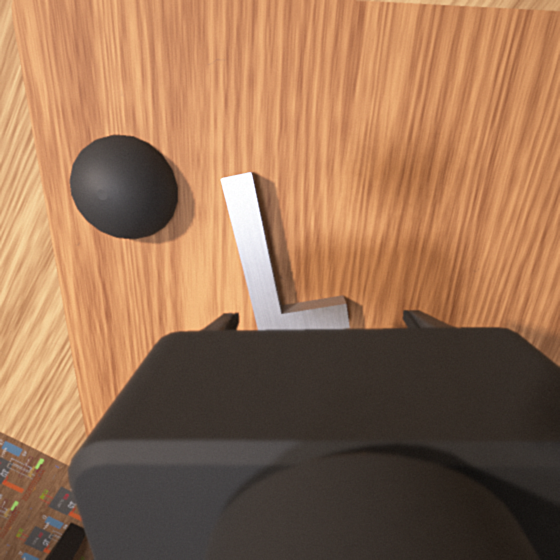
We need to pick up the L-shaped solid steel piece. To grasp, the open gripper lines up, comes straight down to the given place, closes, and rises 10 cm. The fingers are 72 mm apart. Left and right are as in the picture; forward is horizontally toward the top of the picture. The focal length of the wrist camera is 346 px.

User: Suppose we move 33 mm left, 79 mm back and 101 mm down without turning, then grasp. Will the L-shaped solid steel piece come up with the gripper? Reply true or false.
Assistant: false

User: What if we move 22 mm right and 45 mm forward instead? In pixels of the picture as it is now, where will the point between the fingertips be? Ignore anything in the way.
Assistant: [379, 214]

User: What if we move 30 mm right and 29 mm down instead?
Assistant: [374, 291]

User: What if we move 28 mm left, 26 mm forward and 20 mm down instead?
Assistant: [260, 246]

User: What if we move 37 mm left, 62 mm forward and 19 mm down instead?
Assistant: [237, 166]
